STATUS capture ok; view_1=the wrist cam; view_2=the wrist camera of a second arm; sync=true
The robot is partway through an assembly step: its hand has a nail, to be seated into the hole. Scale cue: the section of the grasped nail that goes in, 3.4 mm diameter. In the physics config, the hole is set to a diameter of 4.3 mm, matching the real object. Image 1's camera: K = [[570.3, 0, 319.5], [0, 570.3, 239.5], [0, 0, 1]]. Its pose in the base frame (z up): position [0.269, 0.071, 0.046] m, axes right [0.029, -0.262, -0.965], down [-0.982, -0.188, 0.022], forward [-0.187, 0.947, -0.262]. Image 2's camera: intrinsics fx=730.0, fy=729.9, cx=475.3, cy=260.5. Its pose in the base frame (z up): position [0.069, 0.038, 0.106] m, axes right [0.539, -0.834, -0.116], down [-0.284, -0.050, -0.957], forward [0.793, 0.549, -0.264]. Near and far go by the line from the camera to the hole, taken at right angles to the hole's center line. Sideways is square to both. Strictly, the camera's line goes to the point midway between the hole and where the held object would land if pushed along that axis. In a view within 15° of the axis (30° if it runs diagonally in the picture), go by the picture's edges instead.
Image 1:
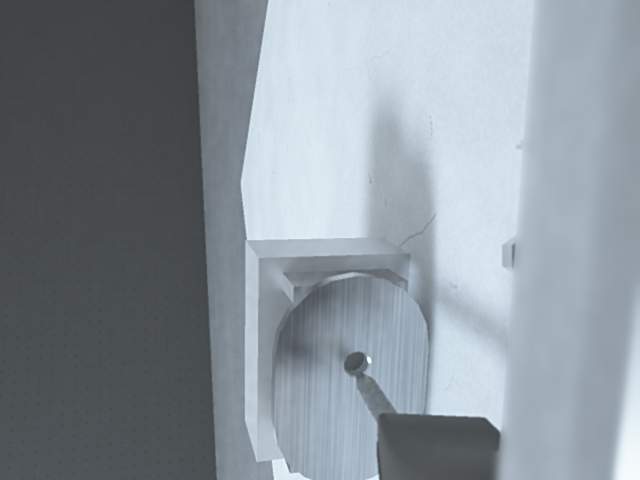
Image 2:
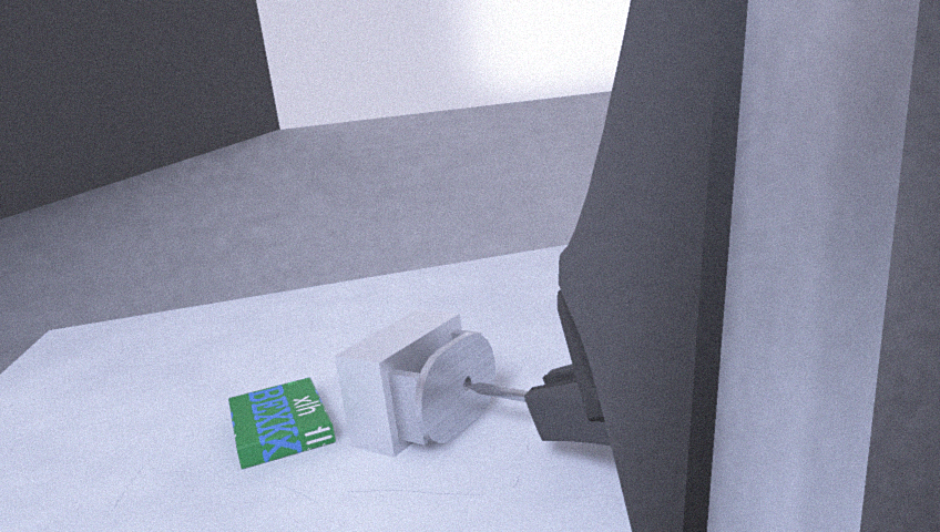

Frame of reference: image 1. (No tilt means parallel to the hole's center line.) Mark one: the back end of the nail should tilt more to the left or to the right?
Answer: right
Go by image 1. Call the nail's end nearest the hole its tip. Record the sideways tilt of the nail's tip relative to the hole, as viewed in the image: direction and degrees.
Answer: Right, 3°
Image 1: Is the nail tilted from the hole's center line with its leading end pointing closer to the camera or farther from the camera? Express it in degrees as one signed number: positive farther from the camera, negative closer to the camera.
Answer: -1
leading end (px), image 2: (466, 385)
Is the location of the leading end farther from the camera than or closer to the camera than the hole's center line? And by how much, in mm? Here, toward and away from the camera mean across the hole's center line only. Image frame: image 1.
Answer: farther, 1 mm
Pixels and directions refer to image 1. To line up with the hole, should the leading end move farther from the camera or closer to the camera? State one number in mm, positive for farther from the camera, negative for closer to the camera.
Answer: -1
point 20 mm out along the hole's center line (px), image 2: (526, 393)
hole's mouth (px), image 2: (468, 383)
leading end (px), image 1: (357, 371)
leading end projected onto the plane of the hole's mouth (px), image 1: (356, 371)
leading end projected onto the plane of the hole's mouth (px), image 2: (465, 385)
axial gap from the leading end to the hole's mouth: 0 mm
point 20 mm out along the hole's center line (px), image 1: (403, 421)
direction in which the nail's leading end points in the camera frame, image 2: [-0.80, -0.04, 0.59]
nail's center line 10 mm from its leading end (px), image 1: (376, 401)
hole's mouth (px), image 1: (357, 364)
